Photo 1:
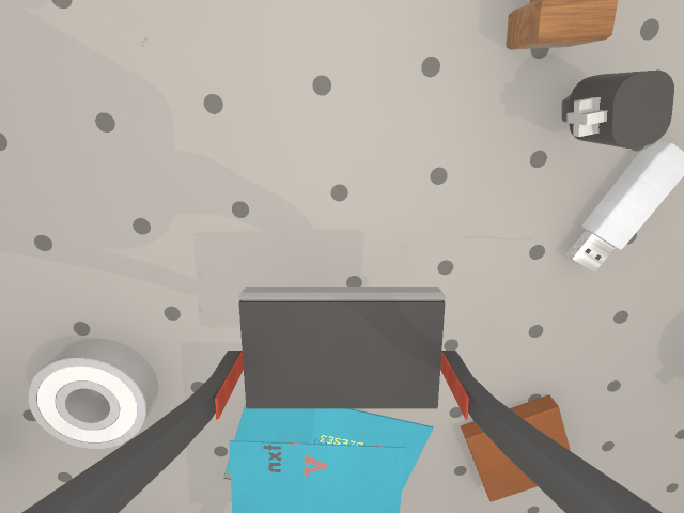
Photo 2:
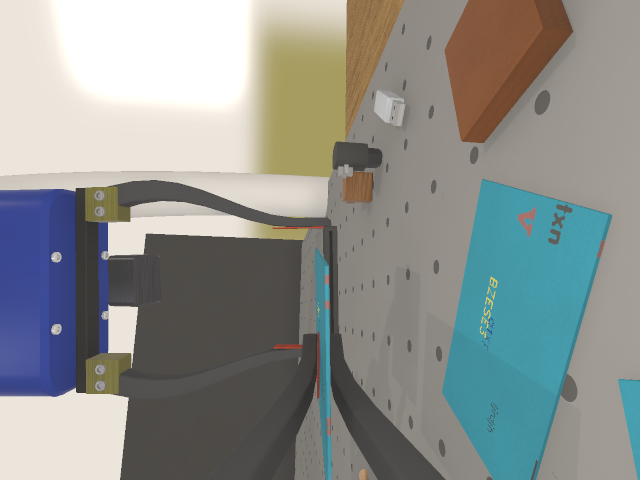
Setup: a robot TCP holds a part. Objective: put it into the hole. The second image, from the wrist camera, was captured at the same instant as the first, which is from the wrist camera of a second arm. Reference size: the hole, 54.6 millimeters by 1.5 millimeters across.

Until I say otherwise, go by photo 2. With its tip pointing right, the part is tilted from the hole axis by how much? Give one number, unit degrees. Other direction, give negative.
-2
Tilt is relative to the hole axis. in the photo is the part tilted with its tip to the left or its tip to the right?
left
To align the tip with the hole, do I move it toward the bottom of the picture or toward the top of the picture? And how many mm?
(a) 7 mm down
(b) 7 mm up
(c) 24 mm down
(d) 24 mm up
b
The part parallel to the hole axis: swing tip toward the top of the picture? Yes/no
No
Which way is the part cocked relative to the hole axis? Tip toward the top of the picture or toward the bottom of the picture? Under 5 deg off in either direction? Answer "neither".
neither
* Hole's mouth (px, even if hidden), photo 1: [341, 403]
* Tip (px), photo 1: [318, 444]
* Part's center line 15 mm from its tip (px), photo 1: [316, 483]
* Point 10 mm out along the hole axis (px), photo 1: [341, 430]
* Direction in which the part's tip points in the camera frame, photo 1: [0.04, -0.96, -0.29]
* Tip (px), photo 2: [316, 309]
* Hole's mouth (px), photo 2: [331, 290]
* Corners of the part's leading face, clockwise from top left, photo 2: [314, 250], [316, 250], [318, 368], [316, 368]
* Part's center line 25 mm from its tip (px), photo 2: [318, 323]
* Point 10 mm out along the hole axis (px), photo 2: [332, 292]
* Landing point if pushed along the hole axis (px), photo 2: [316, 306]
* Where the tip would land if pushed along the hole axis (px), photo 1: [317, 418]
